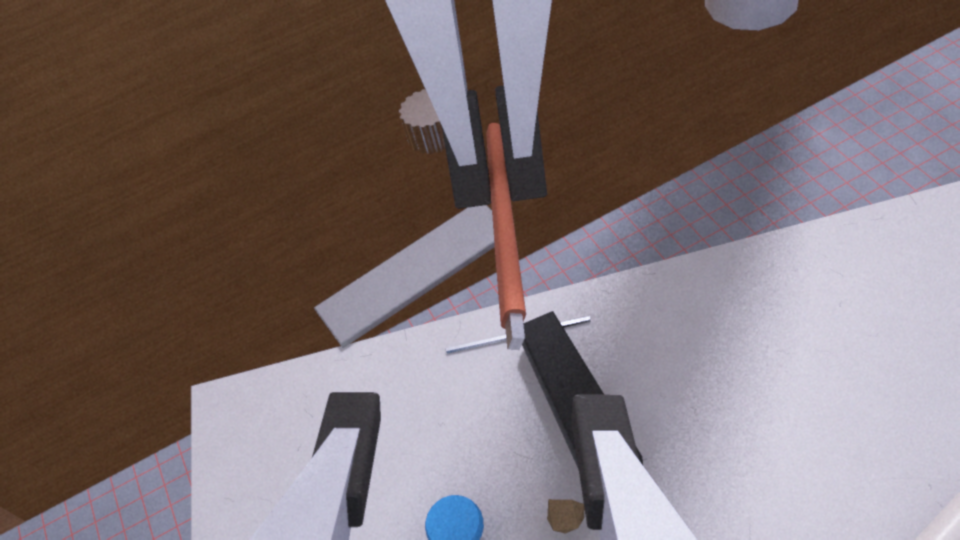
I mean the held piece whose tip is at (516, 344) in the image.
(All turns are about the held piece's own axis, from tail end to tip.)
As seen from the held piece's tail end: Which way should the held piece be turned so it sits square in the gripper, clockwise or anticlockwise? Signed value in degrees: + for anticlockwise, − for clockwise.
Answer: -20
